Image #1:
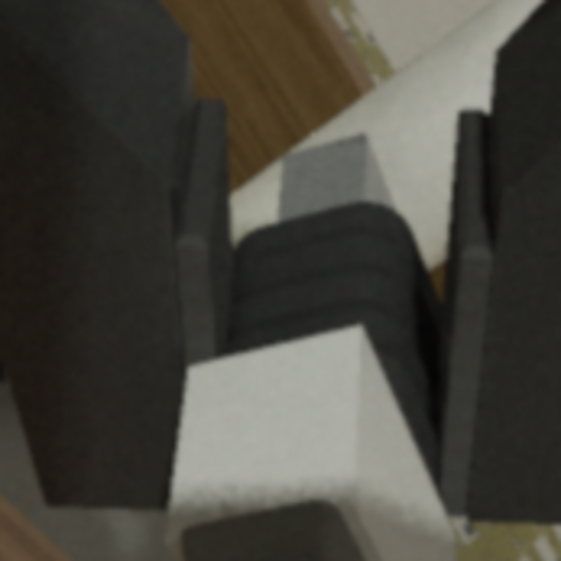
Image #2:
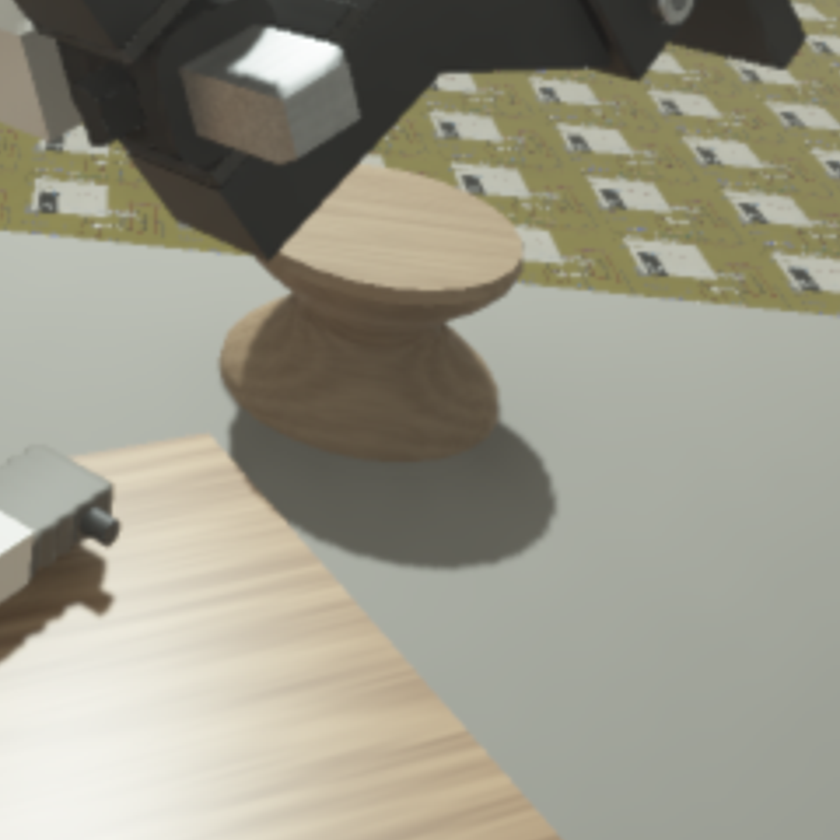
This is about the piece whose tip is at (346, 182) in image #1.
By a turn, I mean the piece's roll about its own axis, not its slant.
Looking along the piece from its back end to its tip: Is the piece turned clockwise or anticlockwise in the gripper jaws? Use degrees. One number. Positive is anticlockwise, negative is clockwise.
20
